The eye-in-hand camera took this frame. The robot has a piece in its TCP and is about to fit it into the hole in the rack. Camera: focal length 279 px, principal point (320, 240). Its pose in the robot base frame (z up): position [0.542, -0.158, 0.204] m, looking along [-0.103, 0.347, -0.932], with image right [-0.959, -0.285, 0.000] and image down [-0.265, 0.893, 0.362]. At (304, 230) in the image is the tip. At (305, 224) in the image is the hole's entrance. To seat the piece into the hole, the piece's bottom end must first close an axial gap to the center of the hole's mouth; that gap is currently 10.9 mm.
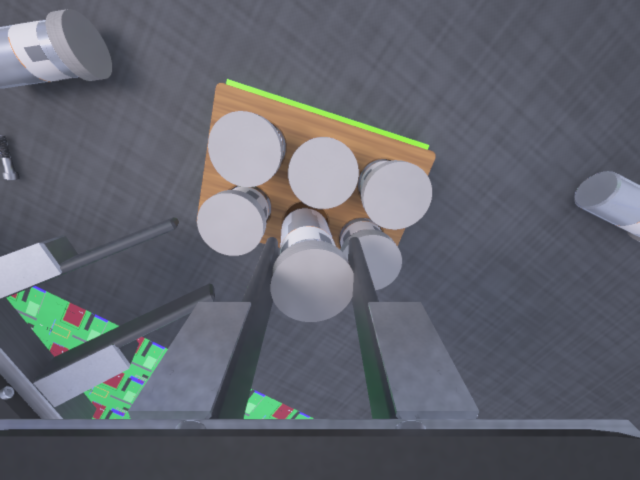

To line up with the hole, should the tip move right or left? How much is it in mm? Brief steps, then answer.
Tip at (304, 230), hole at (305, 224)
Gap along the axis ≈ 10.9 mm
Pushed straight in, it lands at (305, 224)
Its miss has a component of 0.1 px right
Scale that way ≈ 1.59 px/mm
Offset = 0.1 / 1.59 = 0.1 mm
Answer: 0.1 mm left
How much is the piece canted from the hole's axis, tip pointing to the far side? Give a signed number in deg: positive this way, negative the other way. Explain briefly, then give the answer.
Tip at (304, 230)
50 mm back along its center line: (310, 271)
If it were straight, that would be at (298, 268)
The difference has a component of 0.7 px to the far side
At about 2.09 px/mm, that's 0.7 / 2.09 = 0.3 mm
Its tail end leans asin(0.3 / 50) = 0° that way
Answer: 0
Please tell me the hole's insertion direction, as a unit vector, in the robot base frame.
[0.00, 0.00, -1.00]
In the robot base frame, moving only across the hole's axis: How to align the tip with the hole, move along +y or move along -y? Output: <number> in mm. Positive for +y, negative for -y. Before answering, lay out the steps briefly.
Move right ≈ -0.1 mm, along [-0.99, -0.13, 0.00]
Move to the far side ≈ -0.2 mm, along [-0.13, 0.99, 0.00]
y: -0.1 × -0.13 + -0.2 × 0.99 = -0.2 mm
Answer: -0.2
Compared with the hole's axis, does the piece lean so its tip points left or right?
left
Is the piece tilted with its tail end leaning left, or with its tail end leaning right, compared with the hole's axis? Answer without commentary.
right
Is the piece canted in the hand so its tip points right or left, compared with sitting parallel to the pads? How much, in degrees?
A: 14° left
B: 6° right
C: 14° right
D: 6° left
D
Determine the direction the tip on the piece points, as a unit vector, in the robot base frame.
[0.10, 0.01, -0.99]
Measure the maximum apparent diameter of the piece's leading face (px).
41
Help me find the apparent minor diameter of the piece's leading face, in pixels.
38
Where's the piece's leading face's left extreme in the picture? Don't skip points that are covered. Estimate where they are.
(284, 227)
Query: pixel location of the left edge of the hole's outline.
(283, 220)
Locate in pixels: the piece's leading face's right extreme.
(325, 232)
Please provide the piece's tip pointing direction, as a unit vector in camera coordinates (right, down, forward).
[-0.10, -0.38, 0.92]
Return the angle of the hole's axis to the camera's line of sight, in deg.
18
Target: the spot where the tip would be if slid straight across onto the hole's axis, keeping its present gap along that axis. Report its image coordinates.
(304, 229)
